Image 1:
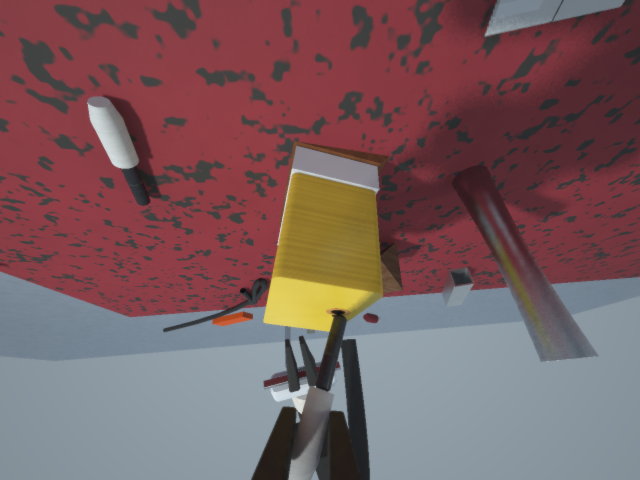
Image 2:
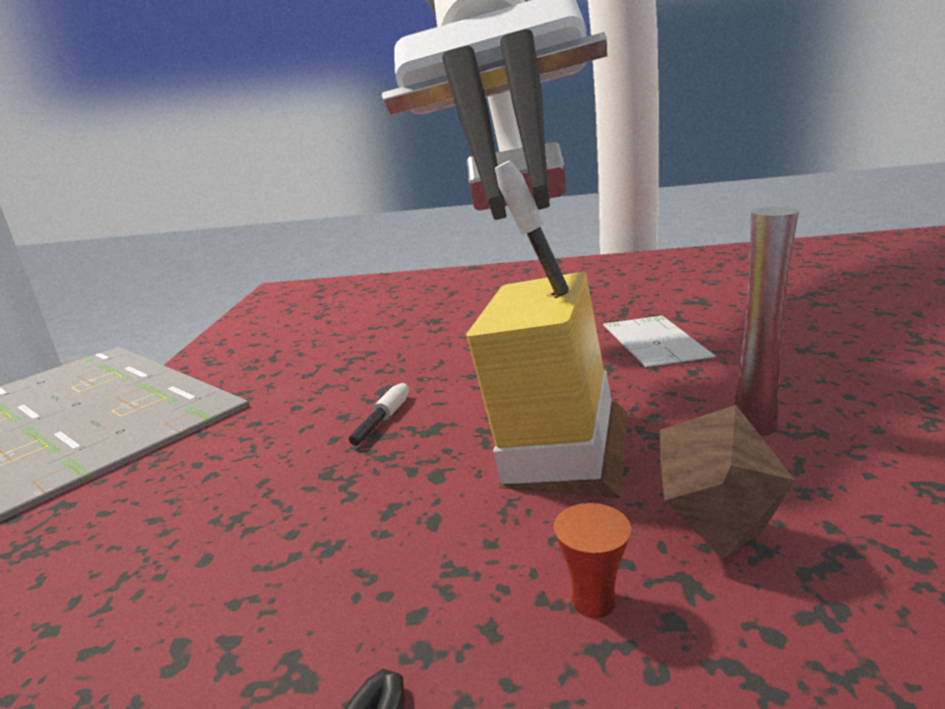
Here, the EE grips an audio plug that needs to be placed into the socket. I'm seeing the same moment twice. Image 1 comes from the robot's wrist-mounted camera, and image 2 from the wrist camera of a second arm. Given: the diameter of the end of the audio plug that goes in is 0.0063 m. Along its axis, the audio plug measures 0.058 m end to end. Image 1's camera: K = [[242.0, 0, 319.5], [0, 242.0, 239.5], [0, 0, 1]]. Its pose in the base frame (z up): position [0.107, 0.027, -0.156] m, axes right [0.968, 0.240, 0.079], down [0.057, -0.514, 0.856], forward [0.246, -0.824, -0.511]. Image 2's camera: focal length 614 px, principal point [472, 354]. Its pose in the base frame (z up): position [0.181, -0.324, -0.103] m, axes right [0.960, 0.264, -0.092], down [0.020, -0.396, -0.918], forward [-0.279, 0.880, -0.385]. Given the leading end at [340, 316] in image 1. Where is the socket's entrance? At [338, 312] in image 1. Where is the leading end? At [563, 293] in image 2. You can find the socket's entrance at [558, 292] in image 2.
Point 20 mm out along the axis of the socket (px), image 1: [336, 362]
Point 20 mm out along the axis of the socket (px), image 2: [549, 247]
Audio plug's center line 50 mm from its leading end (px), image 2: [511, 182]
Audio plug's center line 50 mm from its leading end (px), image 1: [305, 454]

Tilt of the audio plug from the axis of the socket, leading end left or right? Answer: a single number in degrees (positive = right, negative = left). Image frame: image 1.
+13

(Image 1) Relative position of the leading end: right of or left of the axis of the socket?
Right

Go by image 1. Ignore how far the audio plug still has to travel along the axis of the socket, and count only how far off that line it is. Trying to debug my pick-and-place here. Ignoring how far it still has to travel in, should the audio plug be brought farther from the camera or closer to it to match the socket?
Closer
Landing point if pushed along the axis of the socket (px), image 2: [563, 294]
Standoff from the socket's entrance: 1 mm
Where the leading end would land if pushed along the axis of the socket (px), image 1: [340, 315]
